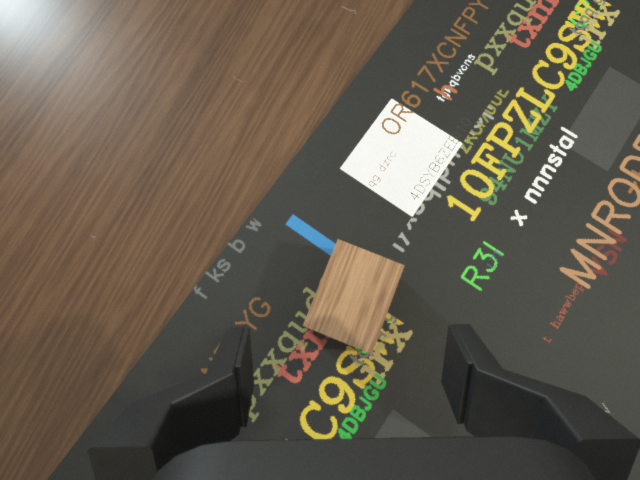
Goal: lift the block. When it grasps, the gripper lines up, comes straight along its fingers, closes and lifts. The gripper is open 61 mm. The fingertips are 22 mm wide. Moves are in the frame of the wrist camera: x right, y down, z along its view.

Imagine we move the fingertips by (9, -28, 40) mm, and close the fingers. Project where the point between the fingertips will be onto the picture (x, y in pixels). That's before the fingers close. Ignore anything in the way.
(364, 261)

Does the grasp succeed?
Yes.

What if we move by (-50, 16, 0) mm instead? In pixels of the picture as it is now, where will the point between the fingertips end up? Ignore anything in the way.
(190, 406)
